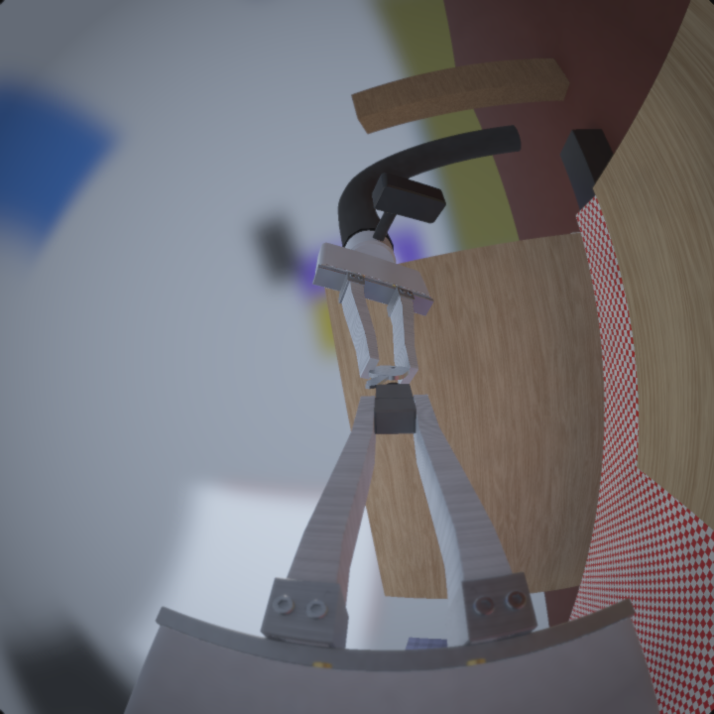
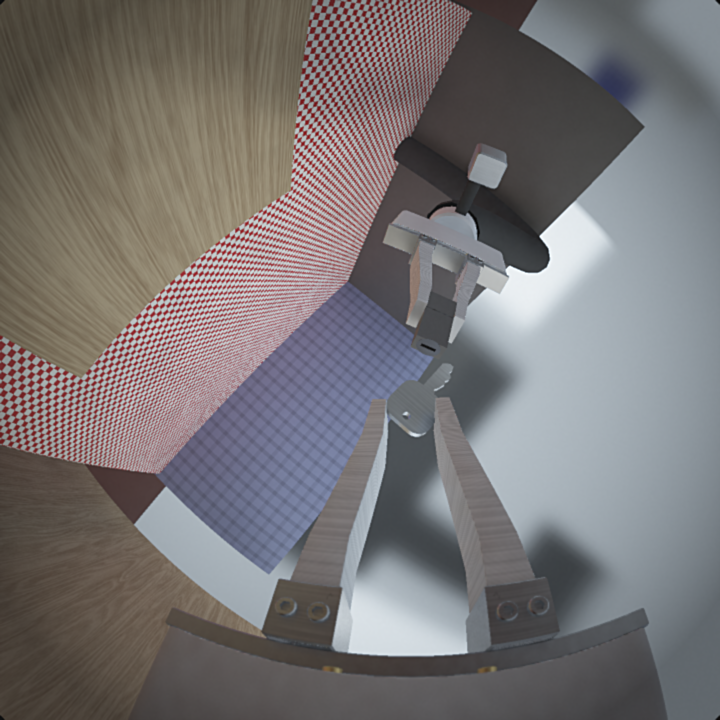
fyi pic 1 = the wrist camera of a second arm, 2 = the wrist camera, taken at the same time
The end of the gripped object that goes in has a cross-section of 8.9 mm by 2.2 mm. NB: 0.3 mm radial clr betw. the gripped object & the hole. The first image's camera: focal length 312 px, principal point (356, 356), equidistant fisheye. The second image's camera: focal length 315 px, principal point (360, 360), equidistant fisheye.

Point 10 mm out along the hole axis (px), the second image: (424, 360)
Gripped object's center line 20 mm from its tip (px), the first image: (380, 378)
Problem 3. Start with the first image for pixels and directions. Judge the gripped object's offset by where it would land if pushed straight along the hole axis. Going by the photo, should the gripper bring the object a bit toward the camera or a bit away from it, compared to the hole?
A bit away from the camera, 1 mm.
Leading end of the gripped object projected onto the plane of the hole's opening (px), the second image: (453, 355)
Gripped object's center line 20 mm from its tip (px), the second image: (432, 387)
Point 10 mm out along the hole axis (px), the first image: (392, 389)
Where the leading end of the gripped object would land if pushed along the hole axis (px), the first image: (366, 391)
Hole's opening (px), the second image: (428, 347)
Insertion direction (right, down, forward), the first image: [-0.09, 0.19, -0.98]
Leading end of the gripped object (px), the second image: (450, 366)
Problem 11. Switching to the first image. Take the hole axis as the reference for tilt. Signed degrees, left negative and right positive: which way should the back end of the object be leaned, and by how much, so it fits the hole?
-22°
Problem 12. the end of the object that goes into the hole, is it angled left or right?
left
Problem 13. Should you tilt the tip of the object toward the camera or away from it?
toward
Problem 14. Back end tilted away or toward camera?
toward
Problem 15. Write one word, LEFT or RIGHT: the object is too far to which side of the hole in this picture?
LEFT
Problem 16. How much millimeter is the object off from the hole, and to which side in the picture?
16 mm to the left
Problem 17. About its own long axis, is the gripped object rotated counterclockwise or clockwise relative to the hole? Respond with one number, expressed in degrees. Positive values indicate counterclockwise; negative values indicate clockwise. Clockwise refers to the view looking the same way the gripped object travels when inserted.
2
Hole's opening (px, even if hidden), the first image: (393, 394)
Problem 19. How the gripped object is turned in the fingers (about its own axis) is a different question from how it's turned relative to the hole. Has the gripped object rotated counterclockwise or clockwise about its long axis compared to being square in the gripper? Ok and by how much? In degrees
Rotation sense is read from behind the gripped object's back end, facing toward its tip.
21° clockwise
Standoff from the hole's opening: 8 mm
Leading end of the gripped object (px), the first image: (367, 387)
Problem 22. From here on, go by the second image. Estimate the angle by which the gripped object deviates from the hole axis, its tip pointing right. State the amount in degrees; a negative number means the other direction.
21
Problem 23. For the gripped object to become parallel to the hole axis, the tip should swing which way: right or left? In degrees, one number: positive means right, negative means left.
-21
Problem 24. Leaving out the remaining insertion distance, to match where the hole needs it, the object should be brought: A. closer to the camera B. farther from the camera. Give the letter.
A
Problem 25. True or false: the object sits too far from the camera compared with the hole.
True
